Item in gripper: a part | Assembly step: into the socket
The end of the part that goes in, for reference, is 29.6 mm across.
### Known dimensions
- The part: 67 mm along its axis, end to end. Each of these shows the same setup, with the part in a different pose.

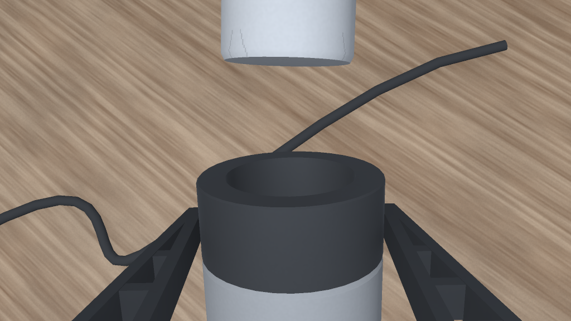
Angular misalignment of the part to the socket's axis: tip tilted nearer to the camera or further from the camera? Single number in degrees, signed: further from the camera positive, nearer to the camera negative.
-9

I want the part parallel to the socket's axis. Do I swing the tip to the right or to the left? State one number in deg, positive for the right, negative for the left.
3

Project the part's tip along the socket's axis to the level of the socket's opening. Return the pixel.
[290, 179]

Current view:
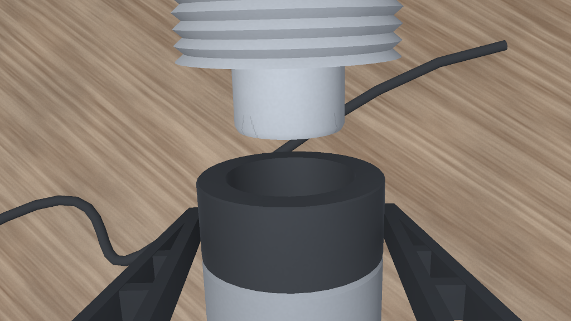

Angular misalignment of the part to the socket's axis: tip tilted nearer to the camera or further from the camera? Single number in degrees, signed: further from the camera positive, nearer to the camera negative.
0

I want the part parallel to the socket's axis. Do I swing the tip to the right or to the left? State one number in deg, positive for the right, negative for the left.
0

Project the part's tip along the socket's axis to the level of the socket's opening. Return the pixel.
[290, 157]

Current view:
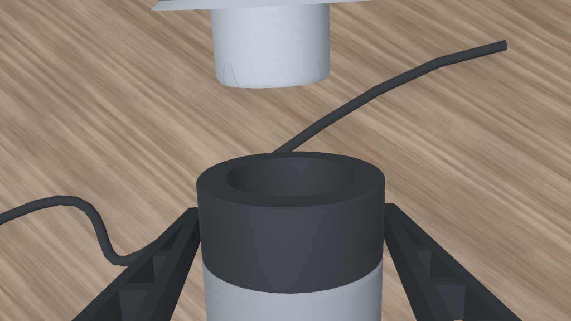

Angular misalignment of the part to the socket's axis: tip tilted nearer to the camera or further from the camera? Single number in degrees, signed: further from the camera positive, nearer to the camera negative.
2

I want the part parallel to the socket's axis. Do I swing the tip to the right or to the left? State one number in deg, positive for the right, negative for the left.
-1

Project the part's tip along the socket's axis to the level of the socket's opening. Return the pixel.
[276, 159]

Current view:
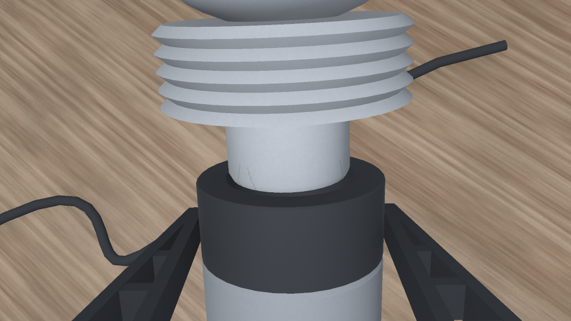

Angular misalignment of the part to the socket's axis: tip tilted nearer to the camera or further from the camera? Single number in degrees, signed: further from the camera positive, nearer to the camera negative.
2

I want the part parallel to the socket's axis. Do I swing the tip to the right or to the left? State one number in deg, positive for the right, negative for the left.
-1

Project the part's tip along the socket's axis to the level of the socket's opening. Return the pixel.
[289, 174]

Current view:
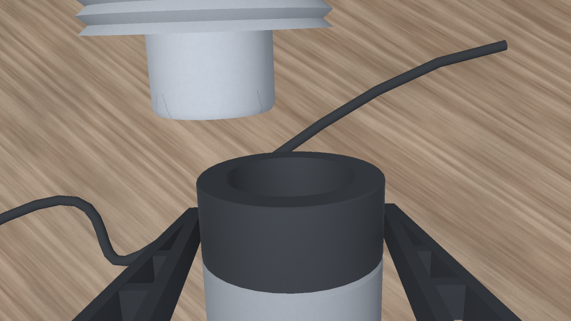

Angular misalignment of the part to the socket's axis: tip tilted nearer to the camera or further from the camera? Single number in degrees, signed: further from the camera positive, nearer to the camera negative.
-1

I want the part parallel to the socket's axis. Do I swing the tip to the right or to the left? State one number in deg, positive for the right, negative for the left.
0

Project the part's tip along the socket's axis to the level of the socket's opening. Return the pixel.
[218, 172]
